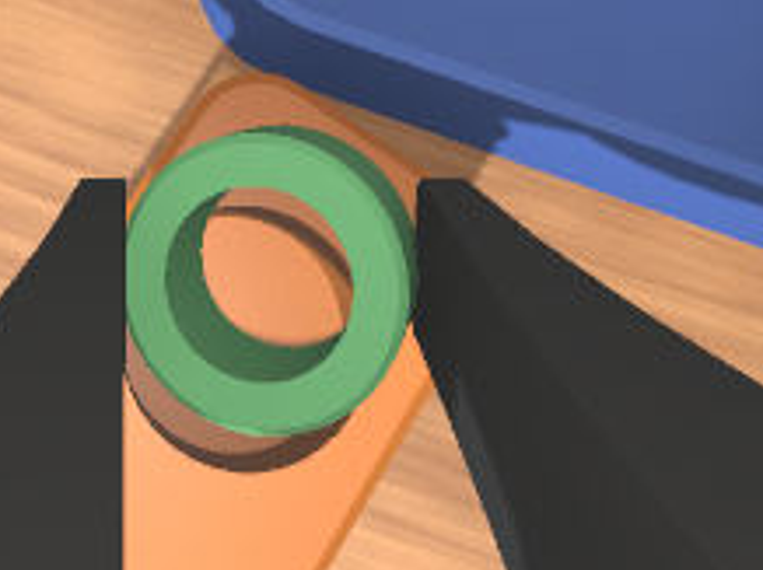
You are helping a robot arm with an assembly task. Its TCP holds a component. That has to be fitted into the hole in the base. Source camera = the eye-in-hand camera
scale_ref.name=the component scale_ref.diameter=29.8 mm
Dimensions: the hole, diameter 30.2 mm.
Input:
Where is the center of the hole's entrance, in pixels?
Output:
(245, 335)
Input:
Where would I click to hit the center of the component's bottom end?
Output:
(284, 258)
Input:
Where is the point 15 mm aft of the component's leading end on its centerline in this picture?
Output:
(257, 282)
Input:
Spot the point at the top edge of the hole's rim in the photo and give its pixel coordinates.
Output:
(241, 205)
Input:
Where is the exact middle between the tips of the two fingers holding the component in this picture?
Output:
(269, 249)
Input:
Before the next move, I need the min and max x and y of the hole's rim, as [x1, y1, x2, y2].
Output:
[119, 205, 370, 473]
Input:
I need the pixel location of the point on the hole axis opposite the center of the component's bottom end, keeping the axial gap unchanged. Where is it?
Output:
(254, 337)
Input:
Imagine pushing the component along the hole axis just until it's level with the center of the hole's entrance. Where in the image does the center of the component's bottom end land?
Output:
(273, 262)
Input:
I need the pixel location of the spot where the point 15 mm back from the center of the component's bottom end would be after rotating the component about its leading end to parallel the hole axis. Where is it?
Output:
(303, 253)
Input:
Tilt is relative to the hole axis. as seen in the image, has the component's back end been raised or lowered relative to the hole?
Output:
it's been lowered.
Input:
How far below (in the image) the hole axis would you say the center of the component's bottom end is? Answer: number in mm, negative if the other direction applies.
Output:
-8
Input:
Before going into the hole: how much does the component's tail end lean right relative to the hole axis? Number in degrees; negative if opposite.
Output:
-17.7
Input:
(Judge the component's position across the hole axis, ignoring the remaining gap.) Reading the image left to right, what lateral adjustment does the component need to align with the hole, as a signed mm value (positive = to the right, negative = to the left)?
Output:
-4 mm
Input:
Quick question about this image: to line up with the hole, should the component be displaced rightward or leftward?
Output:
It should be displaced leftward.
